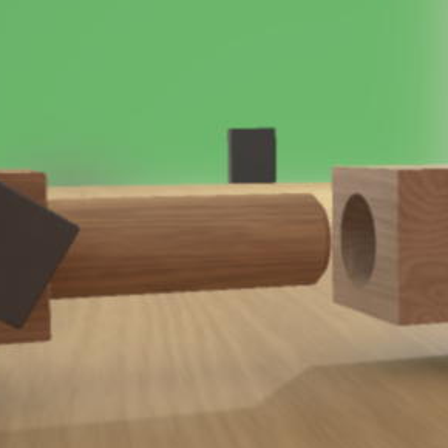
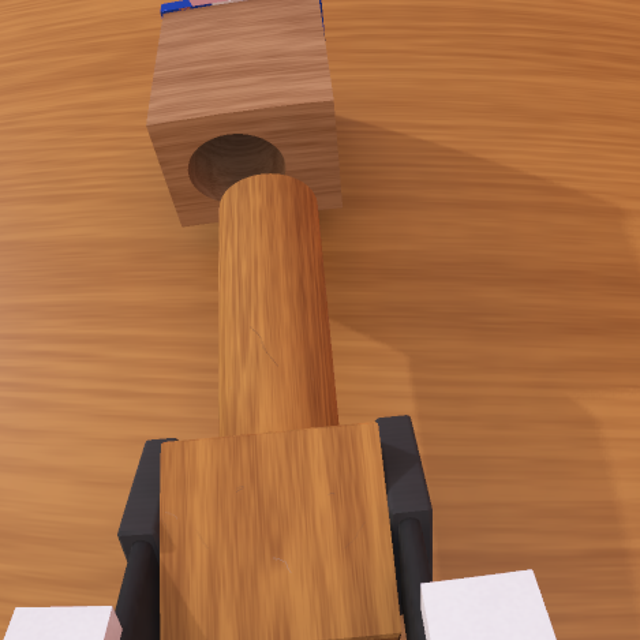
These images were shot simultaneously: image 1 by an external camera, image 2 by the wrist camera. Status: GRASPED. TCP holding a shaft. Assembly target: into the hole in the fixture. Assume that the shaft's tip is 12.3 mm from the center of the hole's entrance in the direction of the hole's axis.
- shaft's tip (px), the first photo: (318, 238)
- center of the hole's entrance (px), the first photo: (357, 240)
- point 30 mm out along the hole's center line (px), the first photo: (232, 245)
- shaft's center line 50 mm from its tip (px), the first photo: (90, 247)
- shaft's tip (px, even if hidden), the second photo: (268, 201)
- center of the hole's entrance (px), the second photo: (236, 170)
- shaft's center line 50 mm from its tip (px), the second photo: (278, 415)
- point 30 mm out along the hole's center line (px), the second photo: (237, 275)
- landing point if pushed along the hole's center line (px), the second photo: (266, 161)
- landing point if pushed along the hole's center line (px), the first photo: (369, 236)
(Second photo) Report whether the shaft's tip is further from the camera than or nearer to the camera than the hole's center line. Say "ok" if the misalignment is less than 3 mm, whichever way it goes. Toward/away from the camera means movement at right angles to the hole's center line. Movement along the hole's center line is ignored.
ok
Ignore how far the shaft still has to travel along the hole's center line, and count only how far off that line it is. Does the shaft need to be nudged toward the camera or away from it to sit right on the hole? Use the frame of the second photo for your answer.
Away from it
